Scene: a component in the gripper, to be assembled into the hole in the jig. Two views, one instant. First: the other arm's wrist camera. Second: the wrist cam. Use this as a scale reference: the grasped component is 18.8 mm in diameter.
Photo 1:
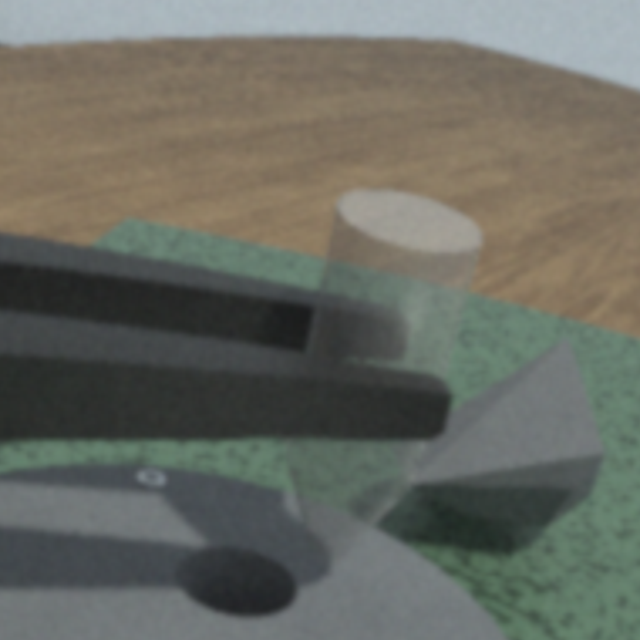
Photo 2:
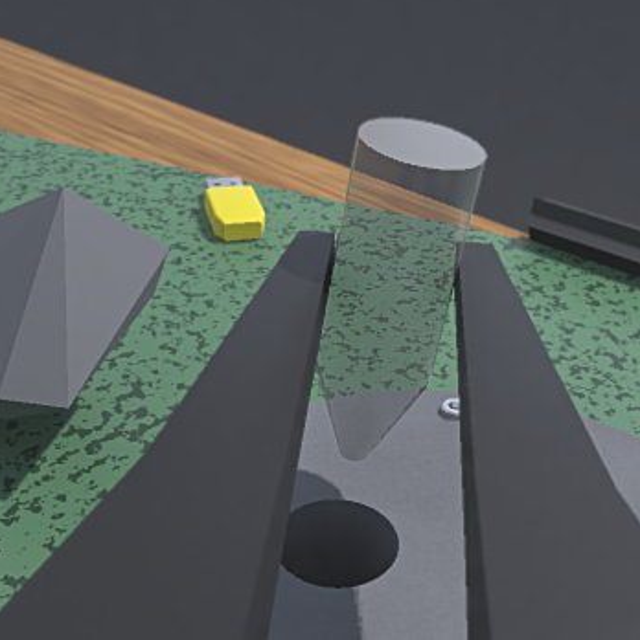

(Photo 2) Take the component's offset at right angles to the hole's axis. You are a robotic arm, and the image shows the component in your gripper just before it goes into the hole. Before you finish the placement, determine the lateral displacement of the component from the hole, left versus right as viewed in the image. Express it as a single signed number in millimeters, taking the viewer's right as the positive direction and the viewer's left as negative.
+2 mm
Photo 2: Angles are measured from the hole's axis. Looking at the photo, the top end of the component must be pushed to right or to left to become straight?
left
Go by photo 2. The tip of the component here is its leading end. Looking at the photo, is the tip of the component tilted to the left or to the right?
To the left.
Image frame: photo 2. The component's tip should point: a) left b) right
b
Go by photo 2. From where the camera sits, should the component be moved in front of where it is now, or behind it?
in front
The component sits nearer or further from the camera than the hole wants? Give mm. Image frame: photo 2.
Further, 12 mm.
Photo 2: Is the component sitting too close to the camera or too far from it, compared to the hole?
Too far
